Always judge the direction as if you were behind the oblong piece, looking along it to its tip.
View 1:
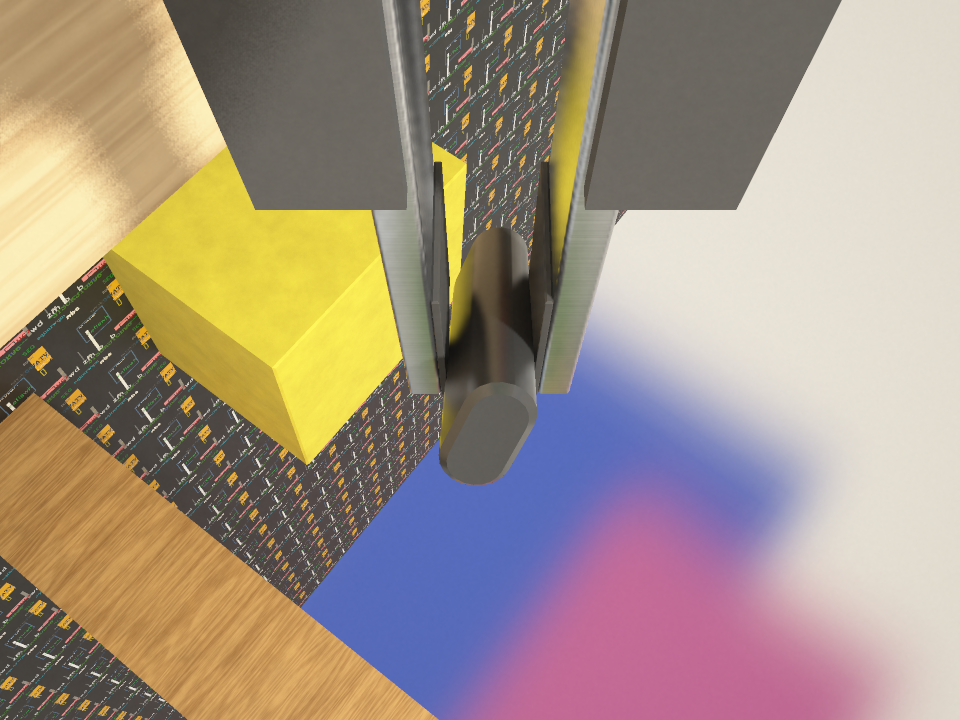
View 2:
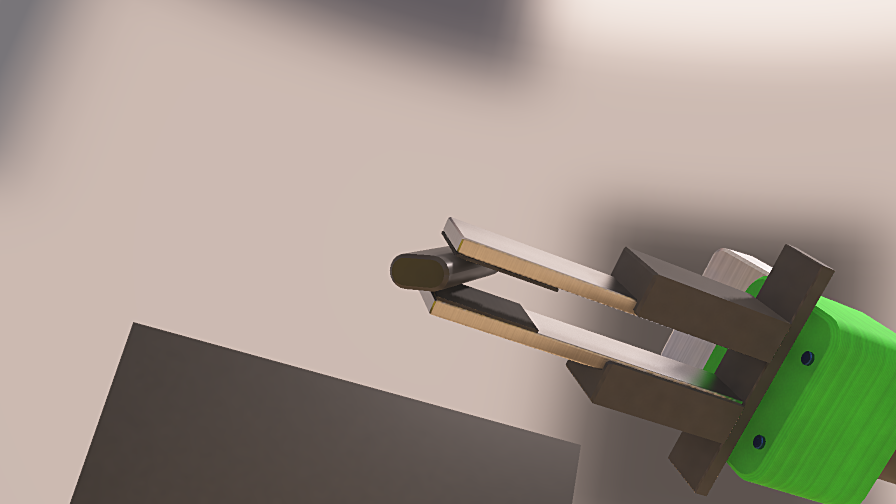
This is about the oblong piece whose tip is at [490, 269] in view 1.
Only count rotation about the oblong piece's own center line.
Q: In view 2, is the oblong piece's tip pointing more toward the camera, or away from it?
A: toward
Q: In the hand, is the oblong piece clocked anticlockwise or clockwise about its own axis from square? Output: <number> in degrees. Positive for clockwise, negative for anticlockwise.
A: 23
